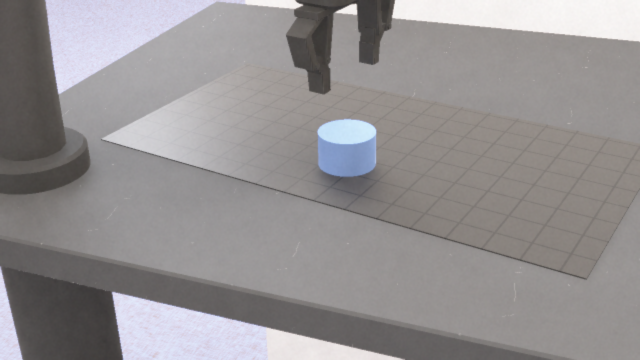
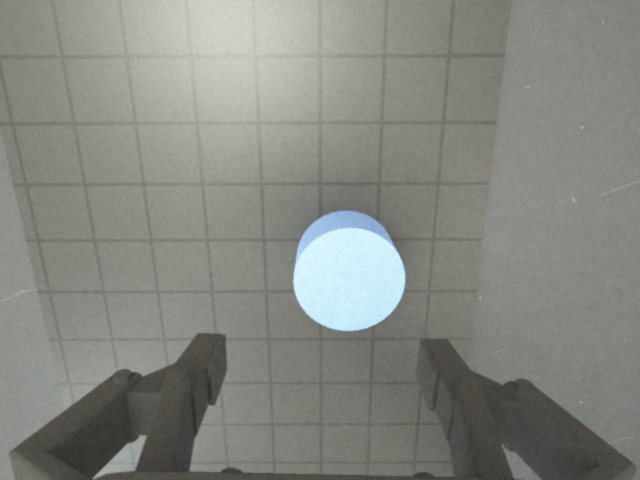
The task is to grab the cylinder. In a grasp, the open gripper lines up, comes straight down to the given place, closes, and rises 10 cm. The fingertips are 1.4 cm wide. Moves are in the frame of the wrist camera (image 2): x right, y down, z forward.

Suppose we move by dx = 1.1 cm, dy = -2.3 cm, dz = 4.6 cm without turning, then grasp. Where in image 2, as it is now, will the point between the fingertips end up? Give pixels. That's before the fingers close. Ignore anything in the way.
(345, 275)

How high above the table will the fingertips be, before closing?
2.2 cm

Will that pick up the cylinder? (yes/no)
yes
